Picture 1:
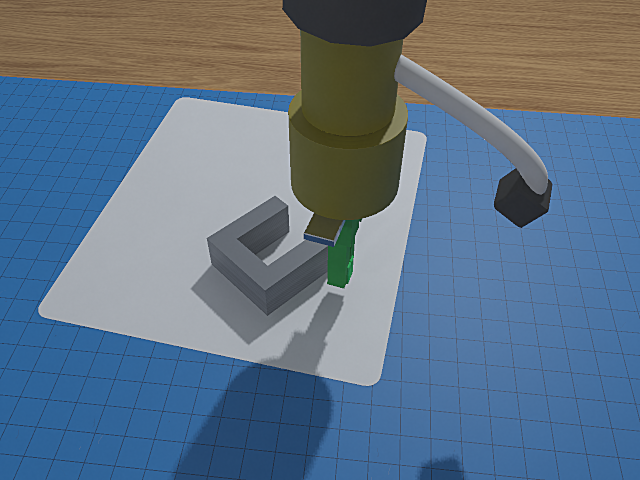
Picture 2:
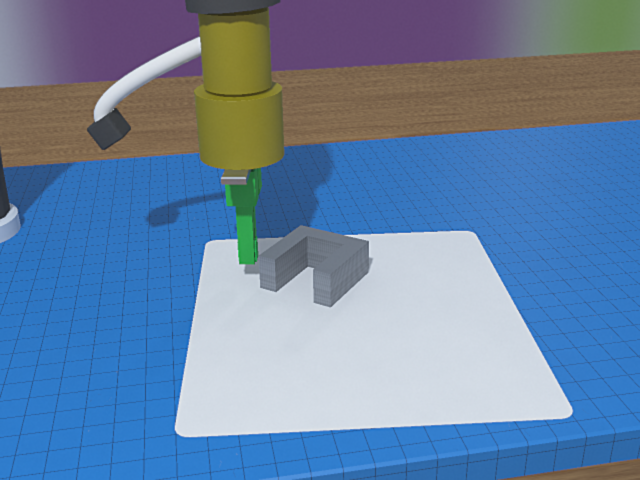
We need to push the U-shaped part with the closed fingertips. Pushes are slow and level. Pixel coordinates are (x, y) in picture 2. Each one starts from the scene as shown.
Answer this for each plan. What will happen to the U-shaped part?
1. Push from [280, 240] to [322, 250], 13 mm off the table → It slides, and turns clockwise by about 20° (seen from above).
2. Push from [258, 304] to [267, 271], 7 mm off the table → It slides, and turns clockwise by about 25° (seen from above).
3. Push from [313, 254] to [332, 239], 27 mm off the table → It slides along with almost no turn.
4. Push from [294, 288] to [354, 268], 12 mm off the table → It slides, and turns counterclockwise by about 35° (seen from above).
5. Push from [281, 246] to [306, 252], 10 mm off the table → It slides, and turns clockwise by about 10° (seen from above).
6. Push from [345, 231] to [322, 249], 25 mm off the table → It slides along with almost no turn.
